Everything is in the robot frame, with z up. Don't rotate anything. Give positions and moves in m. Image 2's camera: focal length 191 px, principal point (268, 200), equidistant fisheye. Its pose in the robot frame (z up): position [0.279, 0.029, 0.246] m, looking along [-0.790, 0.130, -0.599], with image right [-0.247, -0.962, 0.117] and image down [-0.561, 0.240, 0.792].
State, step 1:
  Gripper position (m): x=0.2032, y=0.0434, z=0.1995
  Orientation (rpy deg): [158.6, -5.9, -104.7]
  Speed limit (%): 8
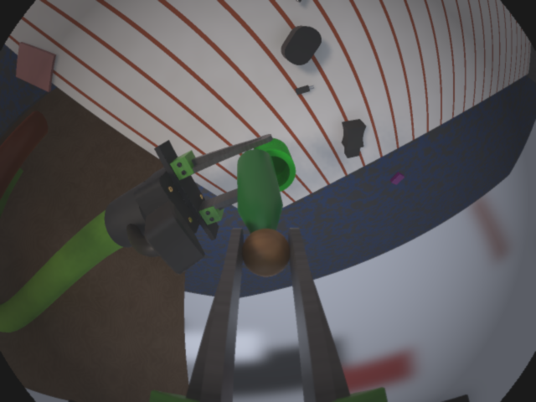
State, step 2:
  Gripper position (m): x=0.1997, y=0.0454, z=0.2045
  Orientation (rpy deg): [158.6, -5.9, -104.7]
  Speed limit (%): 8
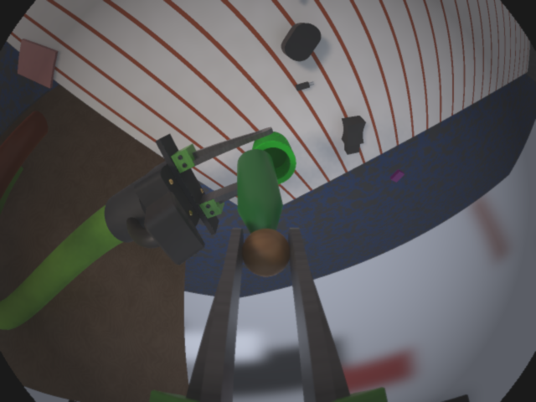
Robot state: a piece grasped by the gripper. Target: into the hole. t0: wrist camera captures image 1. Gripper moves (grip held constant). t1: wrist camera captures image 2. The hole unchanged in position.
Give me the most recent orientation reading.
[158.6, -5.9, -104.7]
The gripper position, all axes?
x=0.1997, y=0.0454, z=0.2045
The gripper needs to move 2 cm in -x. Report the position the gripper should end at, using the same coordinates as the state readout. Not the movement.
x=0.1797, y=0.0454, z=0.2045
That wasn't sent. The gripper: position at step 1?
x=0.2032, y=0.0434, z=0.1995
